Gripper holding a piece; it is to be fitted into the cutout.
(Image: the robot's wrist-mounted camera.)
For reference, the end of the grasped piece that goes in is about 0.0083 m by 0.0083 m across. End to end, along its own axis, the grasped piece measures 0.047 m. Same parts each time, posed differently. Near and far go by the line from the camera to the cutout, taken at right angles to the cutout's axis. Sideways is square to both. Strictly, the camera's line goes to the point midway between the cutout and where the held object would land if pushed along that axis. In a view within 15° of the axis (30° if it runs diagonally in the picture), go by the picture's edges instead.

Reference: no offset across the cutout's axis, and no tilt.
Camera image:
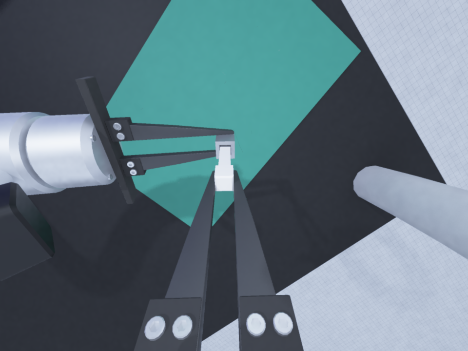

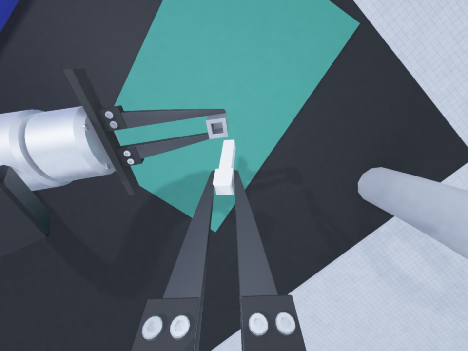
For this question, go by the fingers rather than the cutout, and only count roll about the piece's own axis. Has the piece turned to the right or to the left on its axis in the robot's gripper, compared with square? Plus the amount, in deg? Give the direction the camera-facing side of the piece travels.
left, 8 degrees
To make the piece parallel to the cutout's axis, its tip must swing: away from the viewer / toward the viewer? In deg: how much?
away, 16 degrees
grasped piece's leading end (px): [229, 144]
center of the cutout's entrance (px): [217, 128]
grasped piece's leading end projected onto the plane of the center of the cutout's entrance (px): [230, 139]

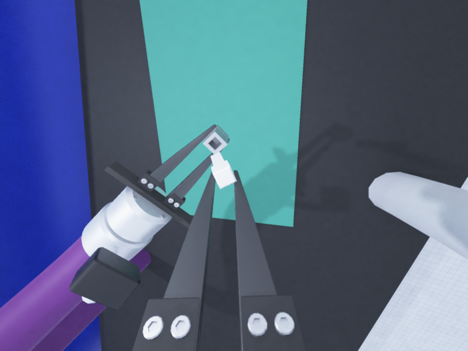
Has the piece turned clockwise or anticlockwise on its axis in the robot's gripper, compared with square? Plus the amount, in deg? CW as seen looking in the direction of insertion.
anticlockwise, 22 degrees
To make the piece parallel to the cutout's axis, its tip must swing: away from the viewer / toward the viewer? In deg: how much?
toward, 13 degrees
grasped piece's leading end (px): [217, 158]
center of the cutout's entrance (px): [215, 143]
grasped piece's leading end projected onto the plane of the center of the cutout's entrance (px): [218, 151]

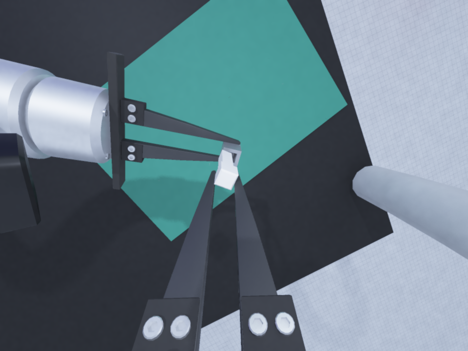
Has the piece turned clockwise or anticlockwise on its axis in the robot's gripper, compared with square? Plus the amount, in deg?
clockwise, 24 degrees
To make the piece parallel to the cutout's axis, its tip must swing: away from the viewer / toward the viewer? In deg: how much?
toward, 4 degrees
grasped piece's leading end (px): [225, 155]
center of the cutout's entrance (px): [230, 157]
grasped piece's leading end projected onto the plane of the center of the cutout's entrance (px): [224, 153]

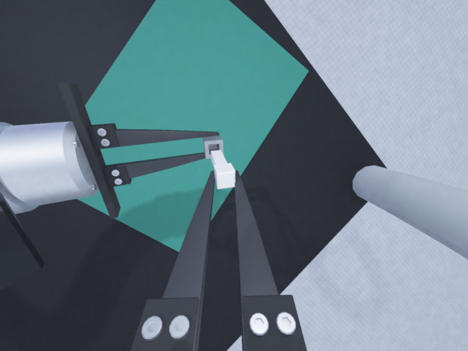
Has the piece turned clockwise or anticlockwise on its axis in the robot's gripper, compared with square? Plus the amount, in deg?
0 degrees
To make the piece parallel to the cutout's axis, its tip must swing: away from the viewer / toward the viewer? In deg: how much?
0 degrees
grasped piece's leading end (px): [216, 155]
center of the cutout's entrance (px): [214, 149]
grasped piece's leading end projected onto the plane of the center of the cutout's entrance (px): [214, 151]

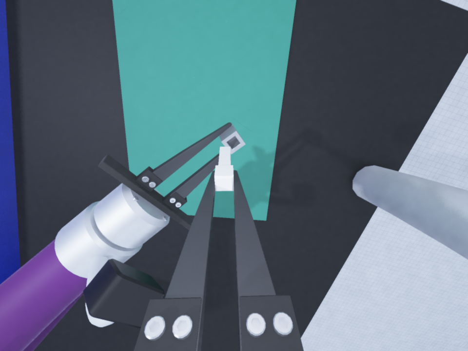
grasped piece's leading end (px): [225, 151]
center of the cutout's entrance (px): [233, 143]
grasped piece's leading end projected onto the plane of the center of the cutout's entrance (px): [223, 145]

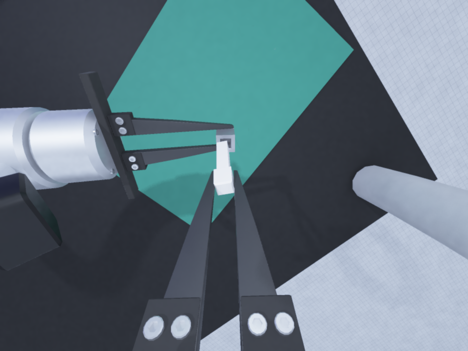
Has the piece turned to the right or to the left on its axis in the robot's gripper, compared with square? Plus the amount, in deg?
left, 10 degrees
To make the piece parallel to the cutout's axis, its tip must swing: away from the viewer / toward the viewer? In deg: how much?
away, 11 degrees
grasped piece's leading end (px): [222, 145]
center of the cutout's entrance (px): [225, 143]
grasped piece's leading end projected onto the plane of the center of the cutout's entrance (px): [222, 141]

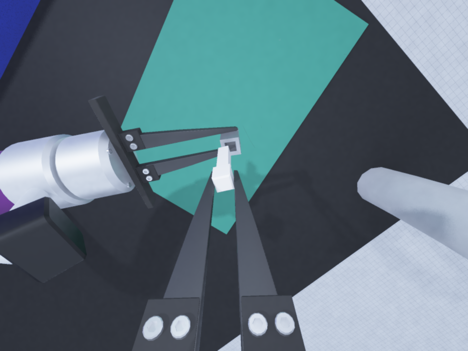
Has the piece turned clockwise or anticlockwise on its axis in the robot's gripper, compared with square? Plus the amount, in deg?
anticlockwise, 14 degrees
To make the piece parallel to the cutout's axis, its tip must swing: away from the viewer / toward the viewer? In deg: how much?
0 degrees
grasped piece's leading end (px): [224, 151]
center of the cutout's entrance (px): [230, 147]
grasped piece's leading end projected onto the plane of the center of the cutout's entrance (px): [224, 147]
